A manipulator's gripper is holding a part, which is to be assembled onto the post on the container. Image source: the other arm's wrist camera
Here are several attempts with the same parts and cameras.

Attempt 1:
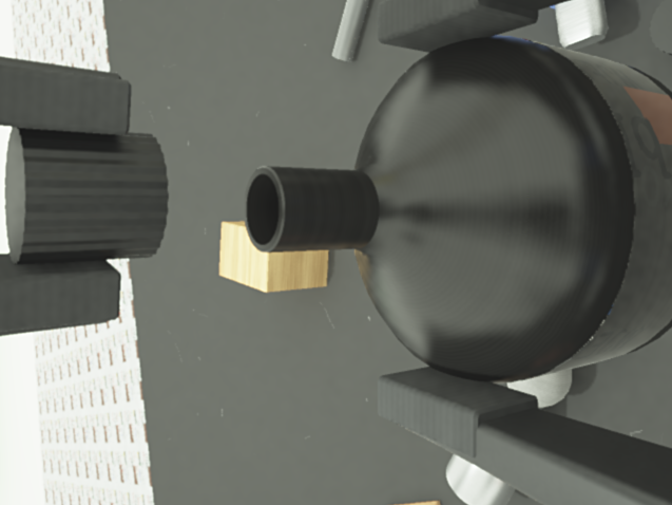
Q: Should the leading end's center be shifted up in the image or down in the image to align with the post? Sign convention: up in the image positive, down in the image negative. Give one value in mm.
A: -1.9

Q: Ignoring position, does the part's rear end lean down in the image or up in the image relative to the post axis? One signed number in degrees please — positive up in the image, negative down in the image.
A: 0
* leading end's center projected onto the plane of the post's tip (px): (219, 196)

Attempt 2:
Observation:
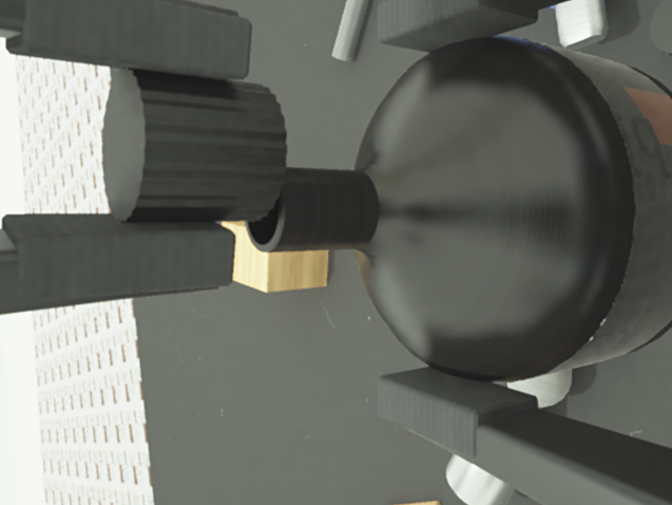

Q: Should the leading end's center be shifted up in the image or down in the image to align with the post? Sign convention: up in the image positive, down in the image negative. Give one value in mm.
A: -7.9

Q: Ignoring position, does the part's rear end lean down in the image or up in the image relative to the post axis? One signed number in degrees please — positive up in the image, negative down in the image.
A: 0
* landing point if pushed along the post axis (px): (268, 153)

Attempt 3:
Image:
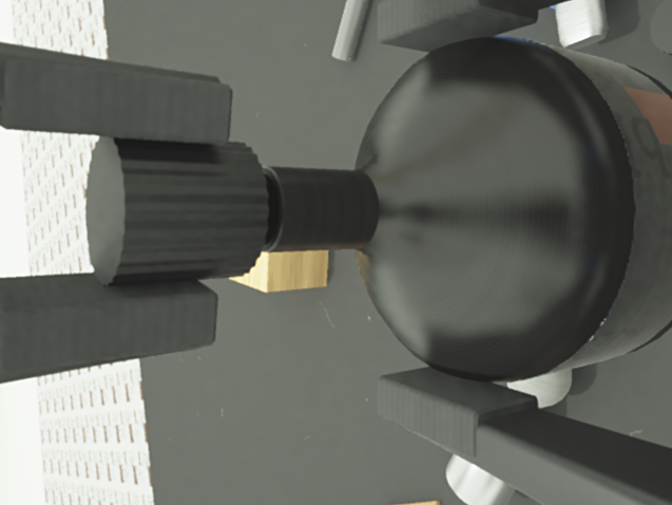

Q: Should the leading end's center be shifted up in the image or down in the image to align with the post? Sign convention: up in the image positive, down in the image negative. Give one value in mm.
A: 0.0

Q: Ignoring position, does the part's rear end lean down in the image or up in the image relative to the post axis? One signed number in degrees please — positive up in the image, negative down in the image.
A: 0
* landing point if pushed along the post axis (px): (261, 209)

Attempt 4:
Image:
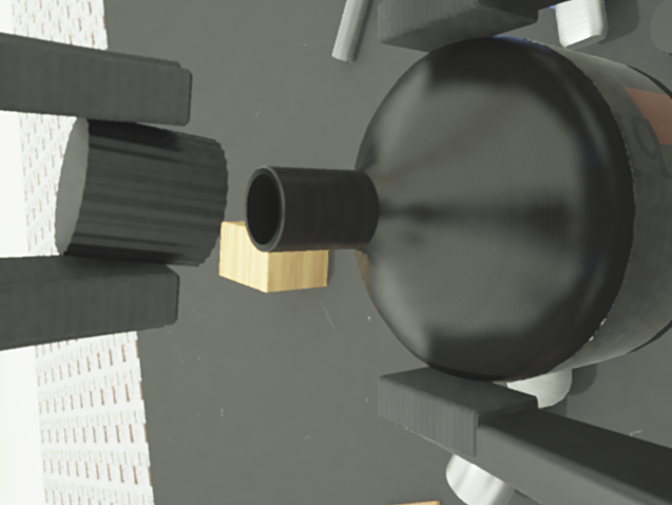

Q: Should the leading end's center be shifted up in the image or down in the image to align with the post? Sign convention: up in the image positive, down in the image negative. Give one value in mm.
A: -1.0

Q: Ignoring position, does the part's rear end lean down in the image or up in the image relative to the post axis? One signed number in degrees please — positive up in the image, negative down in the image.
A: 8
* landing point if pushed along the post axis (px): (241, 202)

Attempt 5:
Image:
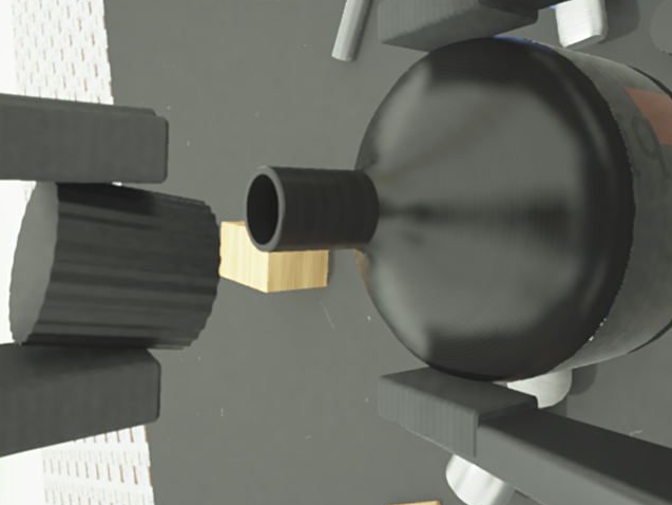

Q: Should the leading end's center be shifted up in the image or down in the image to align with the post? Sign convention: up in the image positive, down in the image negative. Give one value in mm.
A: 8.2

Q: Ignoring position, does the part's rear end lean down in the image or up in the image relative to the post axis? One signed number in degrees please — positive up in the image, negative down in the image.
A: 9
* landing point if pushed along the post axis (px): (275, 267)

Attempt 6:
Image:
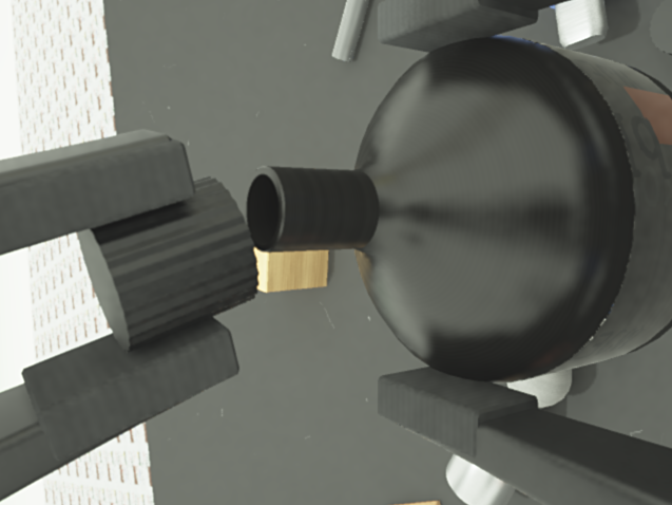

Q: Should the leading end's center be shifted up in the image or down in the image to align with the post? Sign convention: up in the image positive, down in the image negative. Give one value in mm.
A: 4.2

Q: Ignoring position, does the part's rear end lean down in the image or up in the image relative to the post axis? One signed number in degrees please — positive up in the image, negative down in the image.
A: -17
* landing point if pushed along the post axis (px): (251, 238)

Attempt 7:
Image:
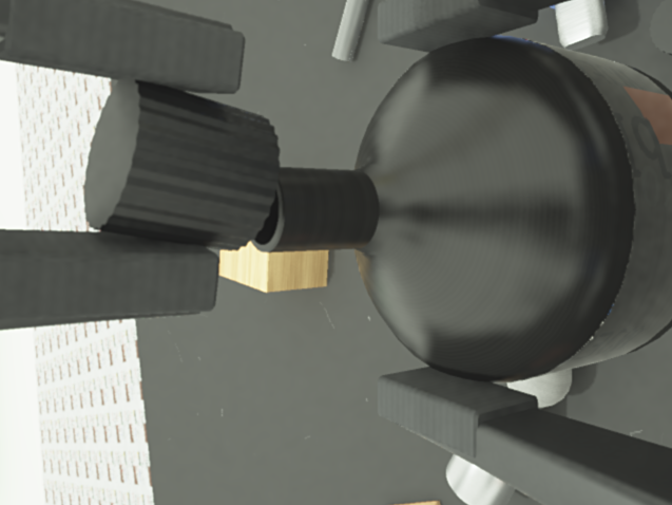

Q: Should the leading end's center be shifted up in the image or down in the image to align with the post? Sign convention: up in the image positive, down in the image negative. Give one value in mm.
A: -3.7

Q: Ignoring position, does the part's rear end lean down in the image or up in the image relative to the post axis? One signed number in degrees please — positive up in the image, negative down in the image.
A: 11
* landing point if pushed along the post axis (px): (271, 183)

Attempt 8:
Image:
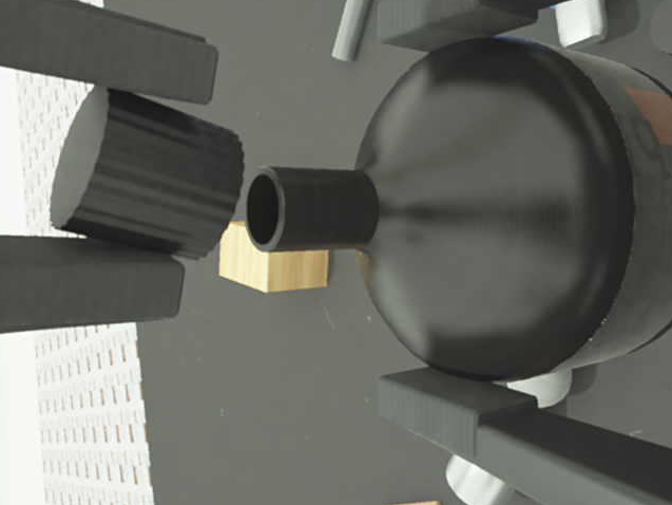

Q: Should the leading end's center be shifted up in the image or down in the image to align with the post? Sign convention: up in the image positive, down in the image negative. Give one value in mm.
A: -2.1

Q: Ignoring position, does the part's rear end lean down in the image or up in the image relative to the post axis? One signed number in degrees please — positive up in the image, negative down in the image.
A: 15
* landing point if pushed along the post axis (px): (255, 195)
